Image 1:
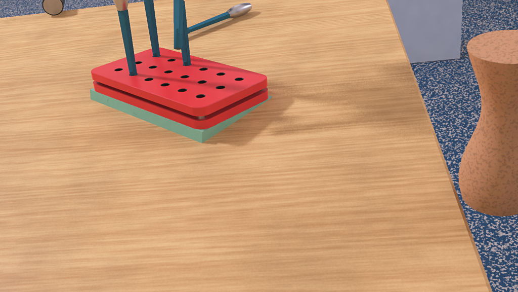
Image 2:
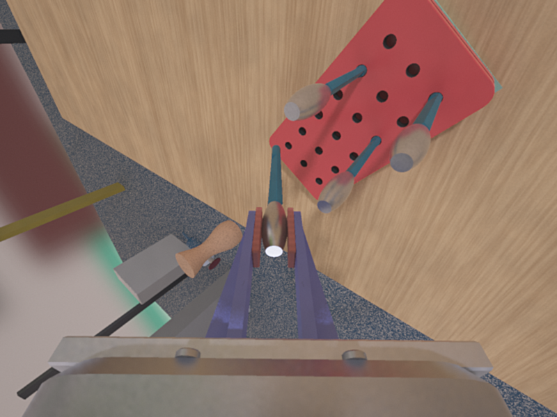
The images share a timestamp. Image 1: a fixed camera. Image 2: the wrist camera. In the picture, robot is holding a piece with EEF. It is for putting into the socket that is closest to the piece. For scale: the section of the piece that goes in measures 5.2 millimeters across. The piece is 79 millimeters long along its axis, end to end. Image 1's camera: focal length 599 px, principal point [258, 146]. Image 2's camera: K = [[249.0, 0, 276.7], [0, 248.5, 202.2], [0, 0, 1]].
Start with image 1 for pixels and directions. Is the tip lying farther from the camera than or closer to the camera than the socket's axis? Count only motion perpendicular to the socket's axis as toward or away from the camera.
closer
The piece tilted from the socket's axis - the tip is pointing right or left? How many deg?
8.0° left
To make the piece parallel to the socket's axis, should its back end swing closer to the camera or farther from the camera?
closer
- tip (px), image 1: [177, 48]
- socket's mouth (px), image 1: [182, 90]
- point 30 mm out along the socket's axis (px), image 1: [176, 45]
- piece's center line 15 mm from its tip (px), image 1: [178, 24]
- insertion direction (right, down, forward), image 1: [0.06, 0.89, 0.46]
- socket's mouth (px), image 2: [302, 131]
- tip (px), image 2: [276, 148]
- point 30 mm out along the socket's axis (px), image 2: [278, 148]
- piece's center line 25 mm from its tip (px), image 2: [275, 170]
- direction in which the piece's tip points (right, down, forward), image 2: [0.01, -0.65, 0.76]
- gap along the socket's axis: 28.5 mm
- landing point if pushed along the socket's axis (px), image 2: [299, 132]
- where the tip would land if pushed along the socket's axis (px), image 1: [183, 91]
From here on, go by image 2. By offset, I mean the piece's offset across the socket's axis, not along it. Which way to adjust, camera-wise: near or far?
Near.
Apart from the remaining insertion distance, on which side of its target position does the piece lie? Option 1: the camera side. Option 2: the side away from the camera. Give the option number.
2
